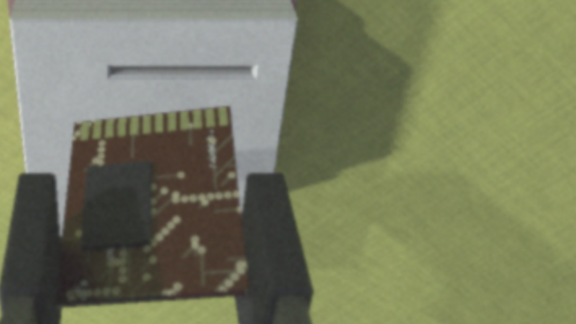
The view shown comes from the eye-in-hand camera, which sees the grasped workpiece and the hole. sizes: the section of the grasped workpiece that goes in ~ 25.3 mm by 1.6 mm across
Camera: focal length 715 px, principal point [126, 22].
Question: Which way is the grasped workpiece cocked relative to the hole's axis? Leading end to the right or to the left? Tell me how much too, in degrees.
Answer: 3° right
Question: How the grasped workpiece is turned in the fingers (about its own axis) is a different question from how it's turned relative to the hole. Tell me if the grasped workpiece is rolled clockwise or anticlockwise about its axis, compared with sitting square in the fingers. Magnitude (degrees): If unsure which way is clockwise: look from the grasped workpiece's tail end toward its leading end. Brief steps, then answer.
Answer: Across its leading end, its midline runs from [75, 124] to [230, 107]
Square in the fingers, that would run from [73, 114] to [230, 118]
So it's rolled about 11° anticlockwise
Final answer: 11° anticlockwise
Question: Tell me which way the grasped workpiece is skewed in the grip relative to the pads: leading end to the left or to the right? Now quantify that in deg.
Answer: 2° right
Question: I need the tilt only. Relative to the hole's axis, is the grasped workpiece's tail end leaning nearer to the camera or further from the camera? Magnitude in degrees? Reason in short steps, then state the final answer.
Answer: Leading end at [151, 116]
30 mm back along its center line: [150, 295]
If it were straight, that would be at [158, 272]
The difference has a component of 25.3 px further from the camera
At about 5.08 px/mm, that's 25.3 / 5.08 = 5.0 mm
Its tail end leans asin(5.0 / 30) = 10° that way, so its leading end points nearer to the camera
Final answer: 10° further
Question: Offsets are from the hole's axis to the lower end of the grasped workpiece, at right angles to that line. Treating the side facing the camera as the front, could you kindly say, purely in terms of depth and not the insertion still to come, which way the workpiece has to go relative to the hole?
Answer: Toward the back
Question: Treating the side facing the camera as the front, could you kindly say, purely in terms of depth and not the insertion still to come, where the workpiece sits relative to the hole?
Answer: In front of it
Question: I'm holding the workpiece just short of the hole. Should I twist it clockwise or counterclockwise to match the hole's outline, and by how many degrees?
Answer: Clockwise, 11 degrees.
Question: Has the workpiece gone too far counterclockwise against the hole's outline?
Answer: Yes
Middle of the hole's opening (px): [182, 72]
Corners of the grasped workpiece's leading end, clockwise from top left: [74, 121], [230, 104], [231, 111], [76, 127]
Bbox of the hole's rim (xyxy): [110, 67, 254, 76]
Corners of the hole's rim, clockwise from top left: [110, 67], [254, 67], [253, 76], [110, 76]
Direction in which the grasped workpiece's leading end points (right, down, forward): [0.03, -0.67, 0.74]
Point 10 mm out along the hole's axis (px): [186, 108]
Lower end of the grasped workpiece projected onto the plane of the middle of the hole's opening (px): [149, 62]
